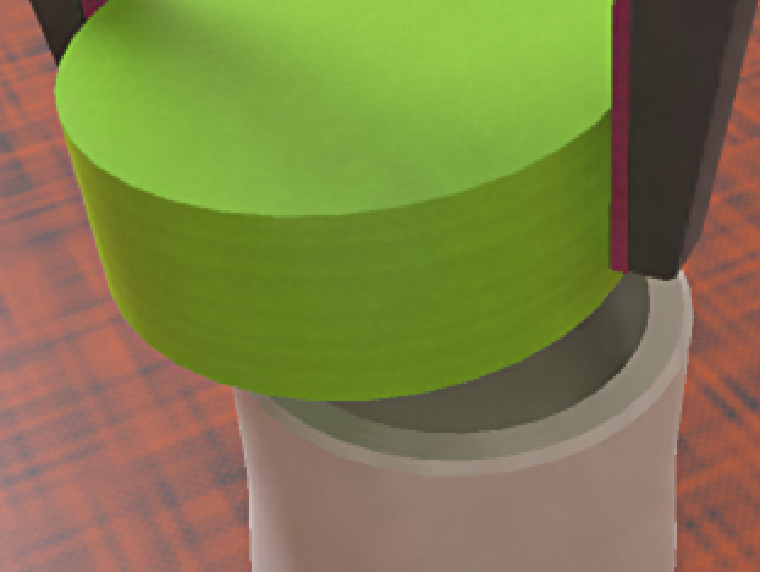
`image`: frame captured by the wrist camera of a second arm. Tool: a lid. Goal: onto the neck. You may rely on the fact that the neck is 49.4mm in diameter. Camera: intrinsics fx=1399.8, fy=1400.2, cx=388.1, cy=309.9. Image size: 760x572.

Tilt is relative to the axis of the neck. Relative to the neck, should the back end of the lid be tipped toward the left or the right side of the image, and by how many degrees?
Toward the right side, 3 degrees

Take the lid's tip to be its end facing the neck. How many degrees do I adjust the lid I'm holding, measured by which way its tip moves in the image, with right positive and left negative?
-3°

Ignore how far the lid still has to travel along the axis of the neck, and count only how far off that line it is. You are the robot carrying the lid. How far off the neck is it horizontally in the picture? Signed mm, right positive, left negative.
-8.4 mm

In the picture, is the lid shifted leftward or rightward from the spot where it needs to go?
It's shifted leftward.

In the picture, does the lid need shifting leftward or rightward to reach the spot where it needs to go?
It needs shifting rightward.

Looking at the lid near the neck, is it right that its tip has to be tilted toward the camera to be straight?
No

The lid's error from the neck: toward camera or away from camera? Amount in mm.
Away from camera, 1.4 mm.
